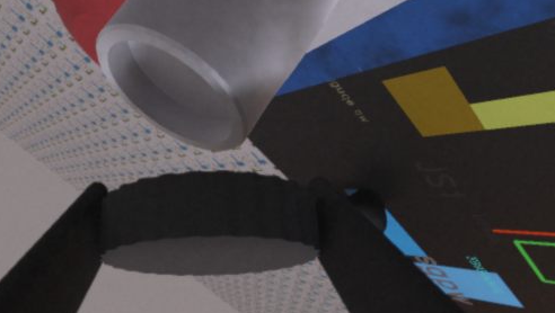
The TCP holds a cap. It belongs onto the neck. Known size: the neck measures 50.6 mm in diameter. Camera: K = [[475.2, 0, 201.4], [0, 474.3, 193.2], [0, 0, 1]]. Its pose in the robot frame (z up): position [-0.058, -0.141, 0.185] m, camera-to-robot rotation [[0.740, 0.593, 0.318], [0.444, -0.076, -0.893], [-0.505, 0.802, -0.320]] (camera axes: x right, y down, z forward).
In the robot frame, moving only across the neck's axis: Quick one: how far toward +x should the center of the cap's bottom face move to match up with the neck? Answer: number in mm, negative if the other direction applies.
-25.0
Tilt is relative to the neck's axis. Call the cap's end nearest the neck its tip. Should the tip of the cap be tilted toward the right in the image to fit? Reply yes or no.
yes
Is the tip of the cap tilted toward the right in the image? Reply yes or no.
no
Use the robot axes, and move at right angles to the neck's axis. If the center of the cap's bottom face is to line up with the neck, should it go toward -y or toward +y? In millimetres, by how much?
8.2 mm -y
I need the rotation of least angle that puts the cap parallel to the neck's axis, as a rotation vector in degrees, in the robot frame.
[13, -29, 0]
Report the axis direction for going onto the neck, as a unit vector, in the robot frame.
[0.00, 0.00, -1.00]
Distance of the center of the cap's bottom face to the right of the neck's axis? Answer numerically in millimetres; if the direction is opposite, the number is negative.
26.3
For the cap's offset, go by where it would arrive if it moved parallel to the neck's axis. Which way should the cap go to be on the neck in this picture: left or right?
left
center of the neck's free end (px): (168, 97)
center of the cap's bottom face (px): (208, 207)
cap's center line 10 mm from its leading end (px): (209, 242)
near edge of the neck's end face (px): (185, 54)
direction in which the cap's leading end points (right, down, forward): [-0.02, -0.95, 0.31]
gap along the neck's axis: 21.5 mm
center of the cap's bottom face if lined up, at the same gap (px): (126, 155)
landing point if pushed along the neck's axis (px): (245, 146)
